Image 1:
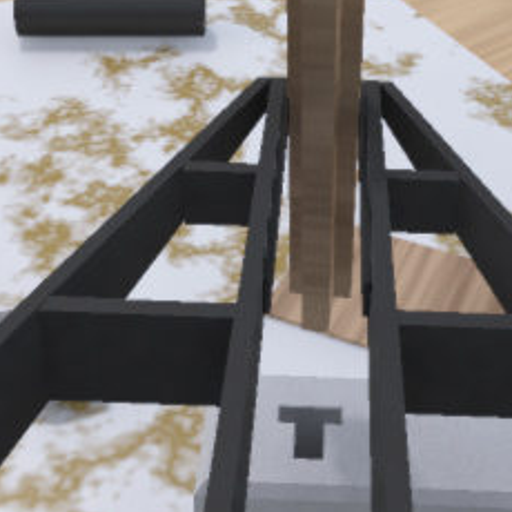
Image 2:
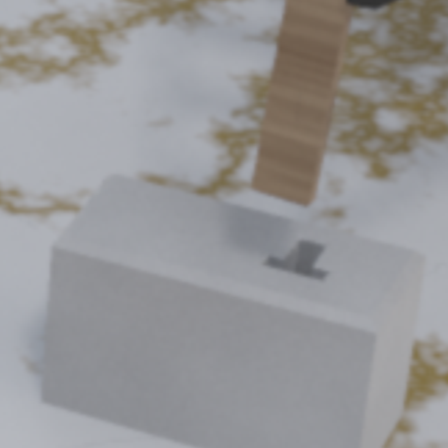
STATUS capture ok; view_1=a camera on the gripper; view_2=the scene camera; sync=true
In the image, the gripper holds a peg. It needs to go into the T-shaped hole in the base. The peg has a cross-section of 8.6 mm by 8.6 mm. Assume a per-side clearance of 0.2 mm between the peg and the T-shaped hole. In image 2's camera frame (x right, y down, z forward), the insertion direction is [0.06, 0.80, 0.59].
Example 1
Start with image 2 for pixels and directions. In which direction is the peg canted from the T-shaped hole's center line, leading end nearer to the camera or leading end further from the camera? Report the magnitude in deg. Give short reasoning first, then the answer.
If it were straight, the peg would be seen about 58° from end-on
It's seen about 66° from end-on
Its top leans 66 - 58 = 8° further from the camera, so its leading end points nearer to the camera
Final answer: nearer, 8°
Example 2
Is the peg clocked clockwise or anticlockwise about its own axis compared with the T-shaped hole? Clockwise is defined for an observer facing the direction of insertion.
clockwise
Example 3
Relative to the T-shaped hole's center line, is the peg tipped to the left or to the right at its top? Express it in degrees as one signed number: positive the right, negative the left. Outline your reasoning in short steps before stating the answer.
Leading end at (291, 190)
20 mm back along its center line: (316, 57)
If it were straight, that would be at (306, 65)
The difference has a component of 9.3 px to the right
At about 7.62 px/mm, that's 9.3 / 7.62 = 1.2 mm
Its top leans asin(1.2 / 20) = 3° that way, so its leading end points to the left
Final answer: 3
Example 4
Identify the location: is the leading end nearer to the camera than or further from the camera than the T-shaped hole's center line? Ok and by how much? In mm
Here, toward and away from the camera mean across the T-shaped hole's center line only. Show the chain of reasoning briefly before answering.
Image 2: leading end at (291, 190), T-shaped hole at (302, 256)
Image 1: leading end at (318, 308), T-shaped hole at (309, 431)
Let g be the gap along the axis, d the offset away from image 2's camera, and s the offset to the right in image 2
s ≈ -2.7 mm
In image 2 it looks 8.9 mm out along the axis: 0.84 g + 0.55 d = 8.9
In image 1 it looks 16.1 mm out along the axis: 0.66 g - 0.72 d - 0.21 s = 16.1
Solving: g = 15.4 mm, d = -7.4 mm
Final answer: nearer, 7.4 mm
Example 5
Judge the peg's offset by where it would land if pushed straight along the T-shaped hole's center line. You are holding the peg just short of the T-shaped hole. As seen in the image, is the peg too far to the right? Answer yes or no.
No
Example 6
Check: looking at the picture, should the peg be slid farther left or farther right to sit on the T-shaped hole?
Farther right
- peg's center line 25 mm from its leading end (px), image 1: (320, 177)
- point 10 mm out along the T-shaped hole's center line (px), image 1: (311, 379)
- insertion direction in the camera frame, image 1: [-0.04, 0.88, 0.47]
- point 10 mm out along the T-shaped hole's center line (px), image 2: (310, 197)
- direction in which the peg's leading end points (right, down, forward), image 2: [-0.04, 0.87, 0.49]
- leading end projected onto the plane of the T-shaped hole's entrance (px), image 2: (280, 282)
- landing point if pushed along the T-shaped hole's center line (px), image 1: (315, 389)
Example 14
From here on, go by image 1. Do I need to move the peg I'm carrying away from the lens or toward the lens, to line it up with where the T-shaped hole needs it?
I need to move it toward the lens.
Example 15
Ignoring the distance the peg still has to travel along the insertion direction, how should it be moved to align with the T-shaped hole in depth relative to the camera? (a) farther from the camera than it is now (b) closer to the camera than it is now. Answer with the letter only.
b
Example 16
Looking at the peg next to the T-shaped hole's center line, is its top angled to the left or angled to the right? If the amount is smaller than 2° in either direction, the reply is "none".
none
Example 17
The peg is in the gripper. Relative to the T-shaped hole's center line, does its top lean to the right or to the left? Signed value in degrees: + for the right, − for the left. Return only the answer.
-1
